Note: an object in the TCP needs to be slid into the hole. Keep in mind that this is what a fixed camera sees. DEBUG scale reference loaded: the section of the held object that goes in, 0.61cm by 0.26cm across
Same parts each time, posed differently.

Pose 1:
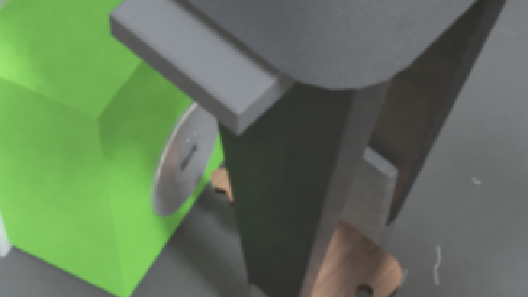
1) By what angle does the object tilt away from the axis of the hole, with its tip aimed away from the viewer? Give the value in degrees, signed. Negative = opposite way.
2
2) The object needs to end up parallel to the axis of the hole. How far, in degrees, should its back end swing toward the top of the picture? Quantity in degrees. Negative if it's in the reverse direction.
15
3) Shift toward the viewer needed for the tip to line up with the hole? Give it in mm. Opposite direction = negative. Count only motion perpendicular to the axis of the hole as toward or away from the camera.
2.9
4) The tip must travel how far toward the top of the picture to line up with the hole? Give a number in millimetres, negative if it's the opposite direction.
1.1
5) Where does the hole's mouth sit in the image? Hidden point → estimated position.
(188, 157)

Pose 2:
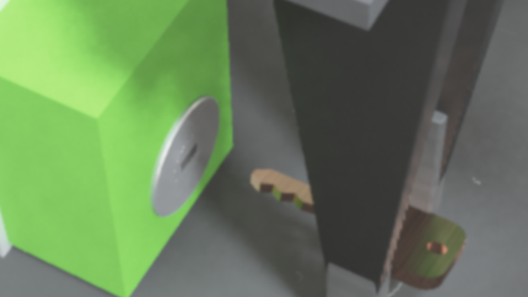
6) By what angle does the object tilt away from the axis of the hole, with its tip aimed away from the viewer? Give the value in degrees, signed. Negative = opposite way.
0
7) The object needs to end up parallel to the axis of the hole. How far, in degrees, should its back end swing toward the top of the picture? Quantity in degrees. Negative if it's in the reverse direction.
0
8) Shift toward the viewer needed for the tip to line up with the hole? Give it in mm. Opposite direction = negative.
3.4
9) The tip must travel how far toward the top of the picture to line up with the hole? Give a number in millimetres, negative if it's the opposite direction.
-2.0
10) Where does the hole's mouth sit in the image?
(188, 157)

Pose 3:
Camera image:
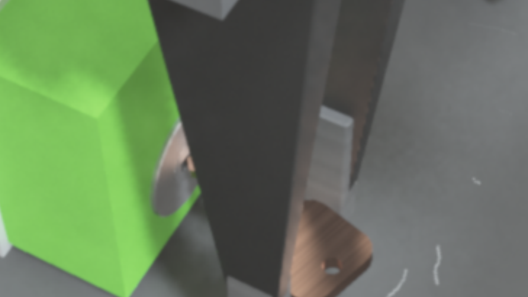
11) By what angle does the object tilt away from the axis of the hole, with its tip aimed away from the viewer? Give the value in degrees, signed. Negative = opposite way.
13
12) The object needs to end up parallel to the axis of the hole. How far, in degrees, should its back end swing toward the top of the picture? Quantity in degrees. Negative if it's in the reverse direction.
12
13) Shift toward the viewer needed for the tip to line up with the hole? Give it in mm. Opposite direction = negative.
0.2
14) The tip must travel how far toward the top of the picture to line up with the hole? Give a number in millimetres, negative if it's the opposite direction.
0.2
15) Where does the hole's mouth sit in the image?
(188, 157)

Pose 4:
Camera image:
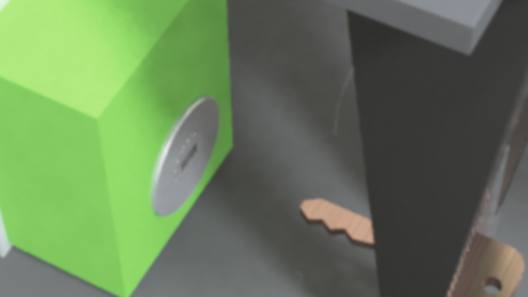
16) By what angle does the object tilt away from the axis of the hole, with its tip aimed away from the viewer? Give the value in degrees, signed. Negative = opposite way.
0
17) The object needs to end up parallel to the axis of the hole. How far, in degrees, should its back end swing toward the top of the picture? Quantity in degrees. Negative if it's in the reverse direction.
0
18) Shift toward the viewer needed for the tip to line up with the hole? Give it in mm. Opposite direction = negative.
0.0
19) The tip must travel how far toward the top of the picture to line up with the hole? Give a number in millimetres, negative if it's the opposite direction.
0.0
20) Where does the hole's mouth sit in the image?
(188, 157)

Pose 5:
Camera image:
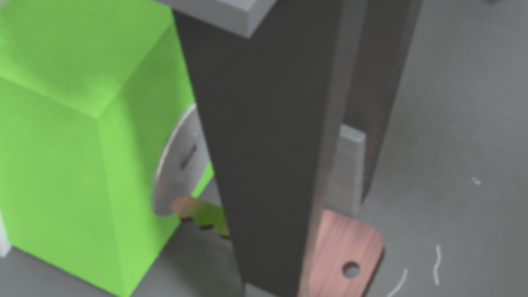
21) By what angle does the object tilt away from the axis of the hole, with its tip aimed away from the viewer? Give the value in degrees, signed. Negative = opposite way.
5
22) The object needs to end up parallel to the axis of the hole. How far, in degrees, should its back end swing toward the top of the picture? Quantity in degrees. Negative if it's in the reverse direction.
-3
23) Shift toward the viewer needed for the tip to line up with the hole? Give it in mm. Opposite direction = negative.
-2.6
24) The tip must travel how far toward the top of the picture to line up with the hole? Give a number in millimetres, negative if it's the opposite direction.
10.9
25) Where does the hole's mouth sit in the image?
(188, 157)

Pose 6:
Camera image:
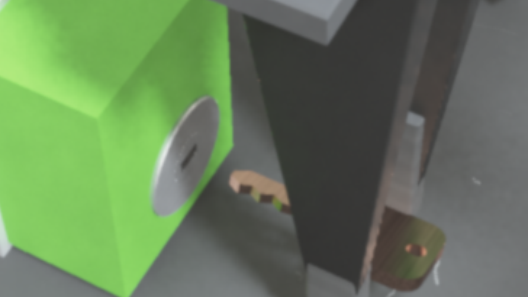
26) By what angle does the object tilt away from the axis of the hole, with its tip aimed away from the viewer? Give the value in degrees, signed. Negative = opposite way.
0
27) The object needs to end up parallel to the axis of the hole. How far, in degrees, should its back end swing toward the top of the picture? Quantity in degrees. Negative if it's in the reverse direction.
0
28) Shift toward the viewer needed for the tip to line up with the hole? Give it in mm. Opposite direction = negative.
-0.2
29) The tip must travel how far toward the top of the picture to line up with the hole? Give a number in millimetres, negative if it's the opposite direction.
0.1
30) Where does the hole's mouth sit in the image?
(188, 157)

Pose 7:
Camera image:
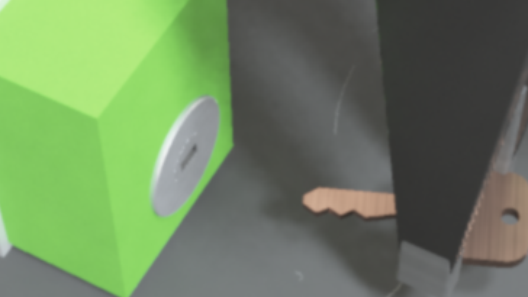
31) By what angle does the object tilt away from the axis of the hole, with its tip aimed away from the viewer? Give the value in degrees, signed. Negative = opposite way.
-11
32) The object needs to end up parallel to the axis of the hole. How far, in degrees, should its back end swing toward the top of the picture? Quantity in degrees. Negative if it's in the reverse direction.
-19
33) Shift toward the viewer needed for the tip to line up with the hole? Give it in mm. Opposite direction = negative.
0.6
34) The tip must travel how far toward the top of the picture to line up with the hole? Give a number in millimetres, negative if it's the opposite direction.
-1.2
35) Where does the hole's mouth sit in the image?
(188, 157)

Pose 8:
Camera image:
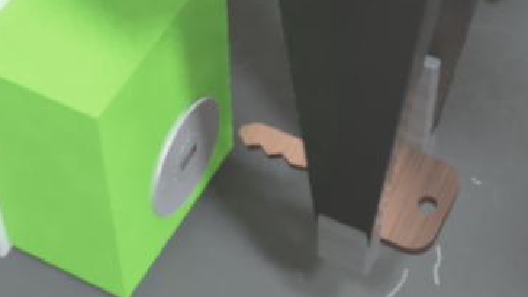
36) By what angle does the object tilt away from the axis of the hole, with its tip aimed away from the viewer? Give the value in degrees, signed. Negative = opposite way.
0
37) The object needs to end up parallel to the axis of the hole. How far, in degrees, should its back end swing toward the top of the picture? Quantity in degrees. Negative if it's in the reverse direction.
-1
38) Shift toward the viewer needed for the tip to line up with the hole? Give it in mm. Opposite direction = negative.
-5.2
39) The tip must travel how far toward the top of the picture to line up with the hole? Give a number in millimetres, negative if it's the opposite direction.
-9.7
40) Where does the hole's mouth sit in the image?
(188, 157)
